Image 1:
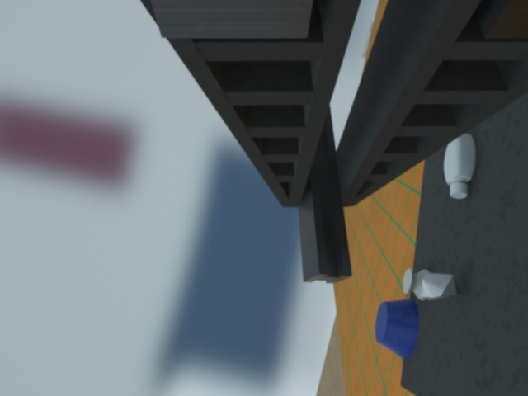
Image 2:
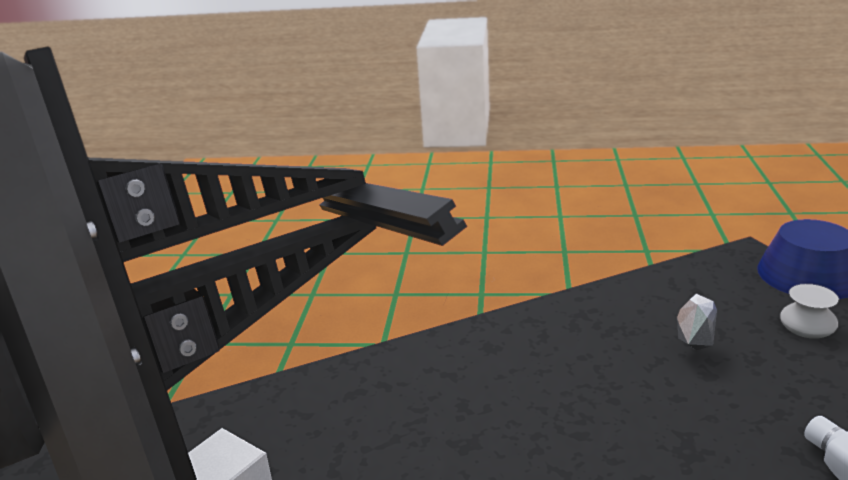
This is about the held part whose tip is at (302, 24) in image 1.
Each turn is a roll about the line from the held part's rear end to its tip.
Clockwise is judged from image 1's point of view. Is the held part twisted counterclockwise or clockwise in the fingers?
clockwise
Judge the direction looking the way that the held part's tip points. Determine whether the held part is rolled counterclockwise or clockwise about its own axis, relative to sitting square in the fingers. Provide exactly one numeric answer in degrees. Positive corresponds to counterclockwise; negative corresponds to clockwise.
-18
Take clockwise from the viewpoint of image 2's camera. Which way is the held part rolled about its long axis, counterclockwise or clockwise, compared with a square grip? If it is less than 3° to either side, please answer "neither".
counterclockwise
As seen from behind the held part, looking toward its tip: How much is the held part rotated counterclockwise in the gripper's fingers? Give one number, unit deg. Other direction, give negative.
-18
